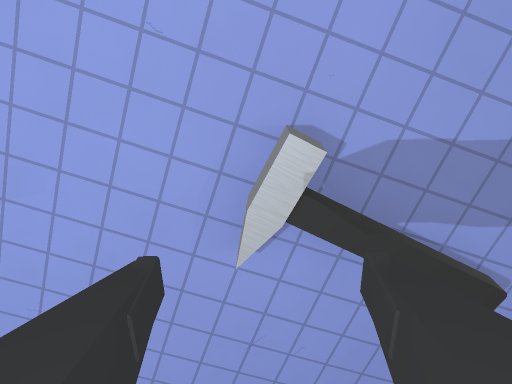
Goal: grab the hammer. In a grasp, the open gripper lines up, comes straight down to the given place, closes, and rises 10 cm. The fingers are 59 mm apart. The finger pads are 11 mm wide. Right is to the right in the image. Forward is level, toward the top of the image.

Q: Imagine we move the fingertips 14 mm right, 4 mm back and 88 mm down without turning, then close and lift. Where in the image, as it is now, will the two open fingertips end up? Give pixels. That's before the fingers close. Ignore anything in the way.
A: (231, 184) and (341, 182)

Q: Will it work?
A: Yes.
